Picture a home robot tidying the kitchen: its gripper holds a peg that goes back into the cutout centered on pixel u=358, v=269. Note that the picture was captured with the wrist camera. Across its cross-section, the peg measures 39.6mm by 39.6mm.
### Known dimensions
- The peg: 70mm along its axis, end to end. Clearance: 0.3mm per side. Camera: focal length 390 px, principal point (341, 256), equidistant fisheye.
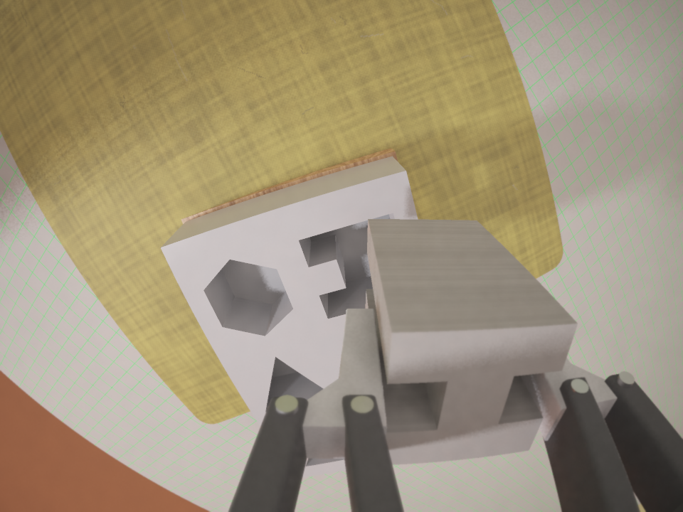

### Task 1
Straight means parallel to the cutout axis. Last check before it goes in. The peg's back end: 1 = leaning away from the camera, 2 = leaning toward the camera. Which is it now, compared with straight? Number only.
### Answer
2

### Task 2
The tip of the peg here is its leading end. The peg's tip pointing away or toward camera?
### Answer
away

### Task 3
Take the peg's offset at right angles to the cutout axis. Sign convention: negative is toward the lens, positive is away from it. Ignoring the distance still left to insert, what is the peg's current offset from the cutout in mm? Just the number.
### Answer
-2.7

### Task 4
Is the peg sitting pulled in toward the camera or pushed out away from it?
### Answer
Pulled in toward the camera, 2.7 mm.

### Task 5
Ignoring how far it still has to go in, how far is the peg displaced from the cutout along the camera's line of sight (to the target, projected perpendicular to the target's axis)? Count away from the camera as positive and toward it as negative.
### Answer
-2.7 mm

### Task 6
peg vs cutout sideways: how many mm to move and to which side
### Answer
22.9 mm, left

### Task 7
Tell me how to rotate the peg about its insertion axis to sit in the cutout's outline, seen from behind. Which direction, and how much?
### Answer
Counterclockwise, 17 degrees
